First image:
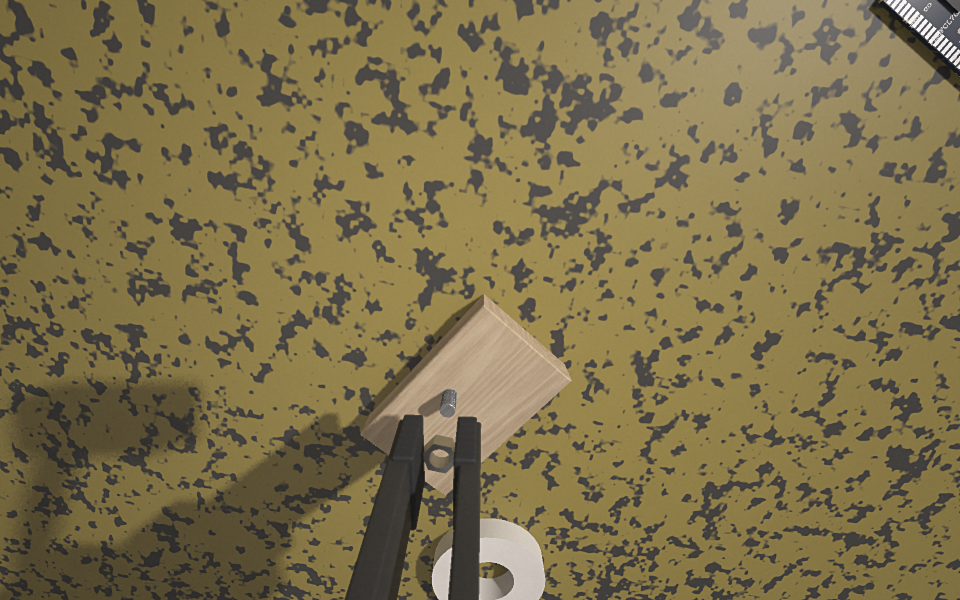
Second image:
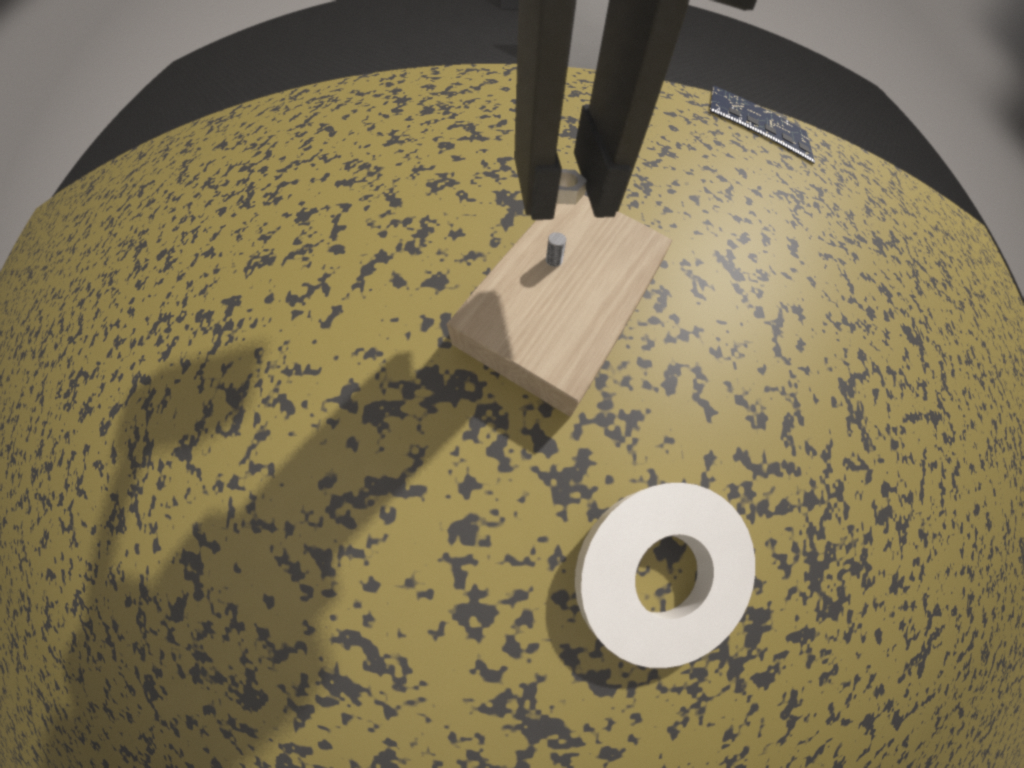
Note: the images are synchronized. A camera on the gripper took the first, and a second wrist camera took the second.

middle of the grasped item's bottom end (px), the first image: (441, 448)
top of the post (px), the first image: (447, 410)
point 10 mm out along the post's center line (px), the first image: (444, 427)
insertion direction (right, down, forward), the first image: [0.01, -0.30, 0.95]
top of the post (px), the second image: (557, 238)
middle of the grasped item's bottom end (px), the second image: (564, 193)
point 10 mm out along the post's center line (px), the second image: (560, 216)
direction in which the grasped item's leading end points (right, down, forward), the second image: [0.02, 0.39, 0.92]
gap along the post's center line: 20 mm
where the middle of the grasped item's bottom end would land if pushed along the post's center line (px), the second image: (557, 240)
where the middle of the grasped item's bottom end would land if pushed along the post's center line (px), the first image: (447, 413)

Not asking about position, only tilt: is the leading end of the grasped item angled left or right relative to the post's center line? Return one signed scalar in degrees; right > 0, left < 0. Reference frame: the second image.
2

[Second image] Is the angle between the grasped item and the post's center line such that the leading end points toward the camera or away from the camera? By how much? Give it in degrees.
2 deg toward

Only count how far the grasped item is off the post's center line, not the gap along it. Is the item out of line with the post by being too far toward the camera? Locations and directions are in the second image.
Yes

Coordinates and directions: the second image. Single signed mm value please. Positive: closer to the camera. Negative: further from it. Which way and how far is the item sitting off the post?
1
